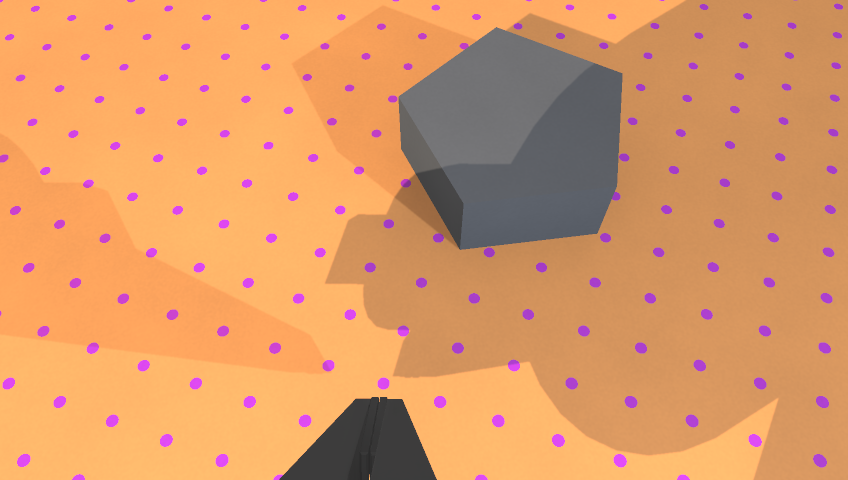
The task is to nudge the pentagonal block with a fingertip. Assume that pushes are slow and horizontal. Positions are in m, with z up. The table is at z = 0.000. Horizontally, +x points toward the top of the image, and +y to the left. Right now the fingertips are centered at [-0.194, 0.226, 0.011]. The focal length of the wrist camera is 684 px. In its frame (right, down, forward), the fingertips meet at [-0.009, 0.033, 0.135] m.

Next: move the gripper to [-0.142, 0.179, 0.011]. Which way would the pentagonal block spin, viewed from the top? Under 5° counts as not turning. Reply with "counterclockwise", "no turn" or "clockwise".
counterclockwise

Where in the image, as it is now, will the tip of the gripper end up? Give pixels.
[585, 192]
